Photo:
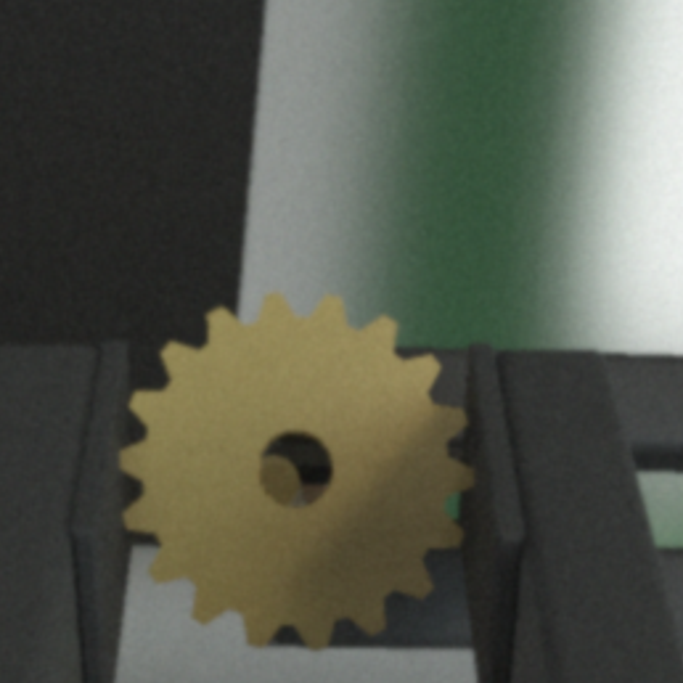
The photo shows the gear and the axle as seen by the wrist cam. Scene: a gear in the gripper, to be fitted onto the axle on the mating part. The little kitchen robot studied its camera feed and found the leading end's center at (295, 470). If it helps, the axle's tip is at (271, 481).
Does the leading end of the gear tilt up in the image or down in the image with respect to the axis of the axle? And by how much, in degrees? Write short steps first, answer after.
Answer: Leading end at (295, 470)
10 mm back along its center line: (295, 468)
If it were straight, that would be at (291, 457)
The difference has a component of 10.8 px down in the image
At about 11.32 px/mm, that's 10.8 / 11.32 = 1.0 mm
Its back end leans asin(1.0 / 10) = 6° that way, so its leading end points up in the image
Final answer: 6° up
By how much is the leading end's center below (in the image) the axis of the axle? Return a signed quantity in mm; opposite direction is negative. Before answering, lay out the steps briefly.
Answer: Leading end at (295, 470), axle at (271, 481)
Gap along the axis ≈ 1.7 mm
Pushed straight on, it lands at (296, 471)
Its miss has a component of 9.3 px up in the image
Scale that way ≈ 10.56 px/mm
Offset = 9.3 / 10.56 = 0.9 mm
Final answer: -0.9
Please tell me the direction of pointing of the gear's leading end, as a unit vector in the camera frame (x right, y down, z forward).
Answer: [0.03, 0.17, 0.99]
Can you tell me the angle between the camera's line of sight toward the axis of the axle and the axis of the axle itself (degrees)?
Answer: 6
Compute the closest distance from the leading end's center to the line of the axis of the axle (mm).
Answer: 2.5
